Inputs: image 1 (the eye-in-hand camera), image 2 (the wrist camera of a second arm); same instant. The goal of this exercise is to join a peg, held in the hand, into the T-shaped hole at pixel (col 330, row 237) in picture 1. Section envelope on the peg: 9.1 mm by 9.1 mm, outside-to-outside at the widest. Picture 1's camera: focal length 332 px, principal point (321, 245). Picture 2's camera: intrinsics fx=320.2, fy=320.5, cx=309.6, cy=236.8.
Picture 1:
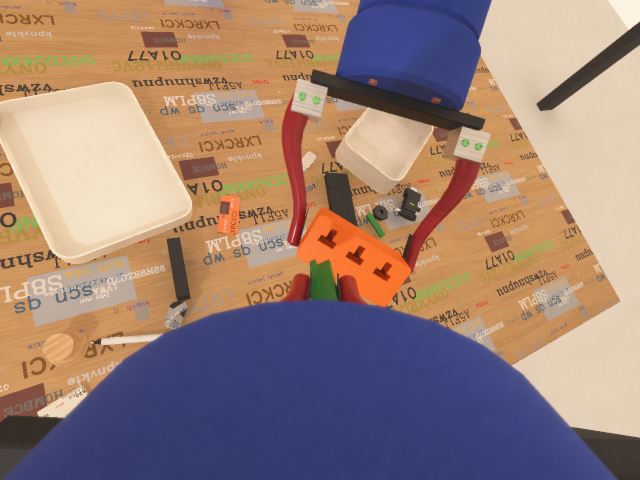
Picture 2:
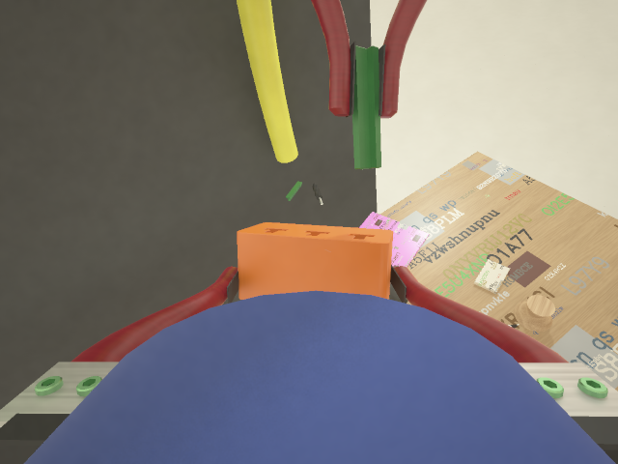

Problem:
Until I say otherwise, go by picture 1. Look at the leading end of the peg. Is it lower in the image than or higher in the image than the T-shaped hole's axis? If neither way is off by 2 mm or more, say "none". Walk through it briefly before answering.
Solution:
Leading end at (321, 265), T-shaped hole at (330, 237)
Gap along the axis ≈ 26.1 mm
Pushed straight in, it lands at (322, 250)
Its miss has a component of 13.0 px toward the bottom of the picture
Scale that way ≈ 1.7 px/mm
Offset = 13.0 / 1.7 = 7.6 mm
Answer: lower
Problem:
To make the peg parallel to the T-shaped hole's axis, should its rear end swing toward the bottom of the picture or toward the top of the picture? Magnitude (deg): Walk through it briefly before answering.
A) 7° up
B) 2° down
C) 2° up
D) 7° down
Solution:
Leading end at (321, 265)
30 mm back along its center line: (325, 291)
If it were straight, that would be at (320, 288)
The difference has a component of 2.8 px toward the bottom of the picture
At about 2.27 px/mm, that's 2.8 / 2.27 = 1.2 mm
Its rear end leans asin(1.2 / 30) = 2° that way, so its leading end points toward the top of the picture
Answer: C
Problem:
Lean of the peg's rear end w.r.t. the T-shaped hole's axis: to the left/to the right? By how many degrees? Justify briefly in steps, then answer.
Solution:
Leading end at (321, 265)
30 mm back along its center line: (325, 291)
If it were straight, that would be at (320, 288)
The difference has a component of 5.1 px to the right
At about 2.44 px/mm, that's 5.1 / 2.44 = 2.1 mm
Its rear end leans asin(2.1 / 30) = 4° that way, so its leading end points to the left
Answer: 4° right
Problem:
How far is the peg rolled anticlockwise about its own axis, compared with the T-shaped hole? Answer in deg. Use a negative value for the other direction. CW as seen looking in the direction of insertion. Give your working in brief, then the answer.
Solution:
Across its leading end, its midline runs from (314, 268) to (329, 261)
Matched to the T-shaped hole, that would run from (317, 271) to (326, 258)
So it's rolled about 34° clockwise
Answer: -34
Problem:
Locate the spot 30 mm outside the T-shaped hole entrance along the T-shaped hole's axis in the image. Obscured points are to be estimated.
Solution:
(330, 252)
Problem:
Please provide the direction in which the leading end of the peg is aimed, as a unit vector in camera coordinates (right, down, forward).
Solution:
[-0.05, -0.30, 0.95]
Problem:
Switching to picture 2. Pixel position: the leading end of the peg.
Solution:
(365, 168)
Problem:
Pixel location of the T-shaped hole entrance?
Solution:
(360, 236)
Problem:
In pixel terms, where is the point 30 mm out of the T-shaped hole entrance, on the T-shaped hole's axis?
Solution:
(363, 157)
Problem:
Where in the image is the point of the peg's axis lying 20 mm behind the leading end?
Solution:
(363, 116)
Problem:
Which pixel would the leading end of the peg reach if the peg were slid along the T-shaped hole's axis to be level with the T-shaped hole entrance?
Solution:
(362, 232)
